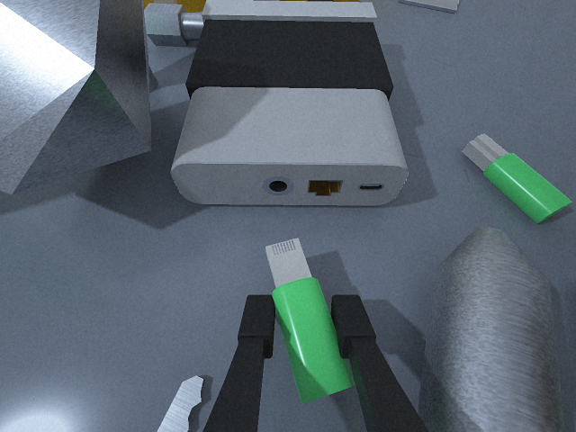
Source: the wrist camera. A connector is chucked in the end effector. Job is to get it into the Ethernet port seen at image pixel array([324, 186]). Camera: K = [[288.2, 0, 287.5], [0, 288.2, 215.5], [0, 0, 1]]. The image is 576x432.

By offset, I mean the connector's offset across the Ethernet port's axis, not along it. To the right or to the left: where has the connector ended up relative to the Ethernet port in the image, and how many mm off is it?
To the left, 17 mm
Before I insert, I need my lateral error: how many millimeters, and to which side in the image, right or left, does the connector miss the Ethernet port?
17 mm, left
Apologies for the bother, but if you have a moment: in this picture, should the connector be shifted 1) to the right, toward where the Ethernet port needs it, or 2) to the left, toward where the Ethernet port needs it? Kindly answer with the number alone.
1
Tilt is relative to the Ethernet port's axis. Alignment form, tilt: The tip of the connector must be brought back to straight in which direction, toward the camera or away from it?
The tip must be brought back 2° away from the camera.
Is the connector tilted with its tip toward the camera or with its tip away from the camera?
It's tilted 2° with its tip toward the camera.
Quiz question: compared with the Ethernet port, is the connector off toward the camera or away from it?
Toward it
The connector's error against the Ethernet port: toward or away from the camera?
Toward
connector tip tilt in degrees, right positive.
-16
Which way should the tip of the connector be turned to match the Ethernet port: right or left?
Right
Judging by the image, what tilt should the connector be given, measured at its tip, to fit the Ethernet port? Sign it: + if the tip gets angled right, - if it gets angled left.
16°
